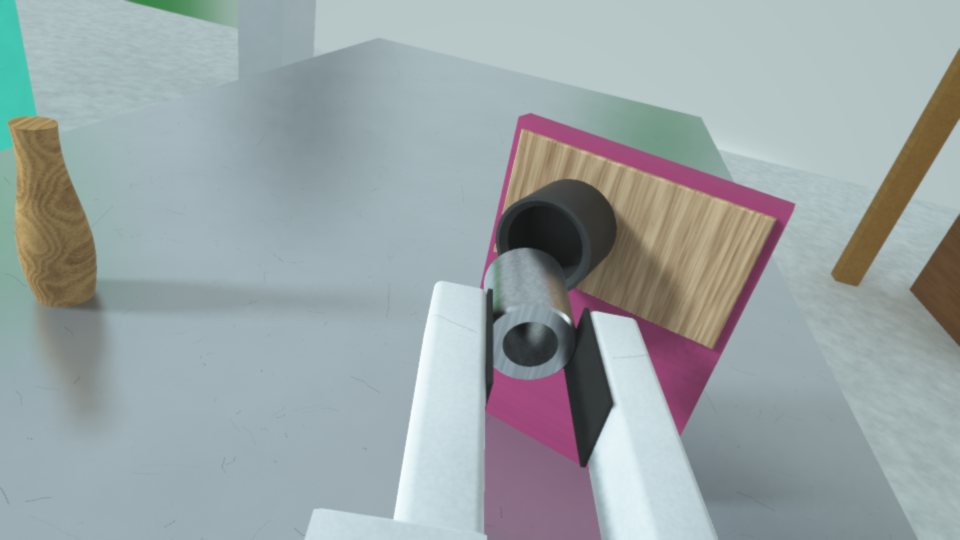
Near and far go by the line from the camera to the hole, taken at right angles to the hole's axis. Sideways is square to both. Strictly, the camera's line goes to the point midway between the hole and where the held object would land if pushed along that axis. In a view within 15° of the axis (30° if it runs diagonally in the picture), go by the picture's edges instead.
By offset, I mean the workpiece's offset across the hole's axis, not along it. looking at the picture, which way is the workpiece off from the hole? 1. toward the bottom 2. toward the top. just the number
1

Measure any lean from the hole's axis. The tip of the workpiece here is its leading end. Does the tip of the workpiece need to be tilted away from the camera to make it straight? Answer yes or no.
no

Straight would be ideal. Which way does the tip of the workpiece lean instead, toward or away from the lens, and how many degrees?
Away from the lens, 17°

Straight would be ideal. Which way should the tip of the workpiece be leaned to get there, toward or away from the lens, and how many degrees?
Toward the lens, 17°

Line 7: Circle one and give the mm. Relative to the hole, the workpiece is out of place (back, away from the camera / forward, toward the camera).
Back, away from the camera, 4.3 mm

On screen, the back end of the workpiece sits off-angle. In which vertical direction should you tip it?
Up

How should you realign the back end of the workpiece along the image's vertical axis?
Tilt it up
